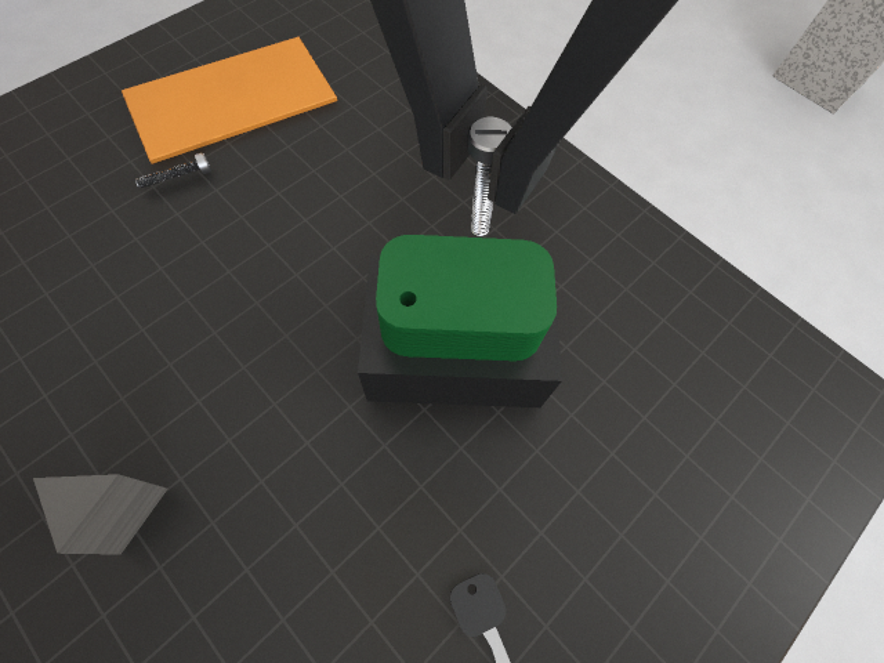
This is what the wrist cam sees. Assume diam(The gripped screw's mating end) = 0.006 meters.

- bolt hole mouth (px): x=407, y=298
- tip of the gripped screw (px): x=479, y=228
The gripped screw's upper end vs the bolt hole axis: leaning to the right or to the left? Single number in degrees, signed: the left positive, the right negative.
2
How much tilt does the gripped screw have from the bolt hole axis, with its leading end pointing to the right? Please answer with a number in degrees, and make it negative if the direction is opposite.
2
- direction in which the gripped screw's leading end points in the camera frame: [0.00, 0.40, 0.91]
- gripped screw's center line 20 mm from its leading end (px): x=484, y=186
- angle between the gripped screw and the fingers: 0°
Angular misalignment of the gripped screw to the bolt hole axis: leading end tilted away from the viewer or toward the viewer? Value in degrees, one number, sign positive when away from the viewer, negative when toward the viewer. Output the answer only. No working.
1
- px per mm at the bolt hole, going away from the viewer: 2.3
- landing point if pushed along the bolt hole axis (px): x=468, y=289
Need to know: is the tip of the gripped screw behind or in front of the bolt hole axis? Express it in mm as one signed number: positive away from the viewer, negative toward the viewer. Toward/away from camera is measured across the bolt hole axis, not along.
6.4
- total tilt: 3°
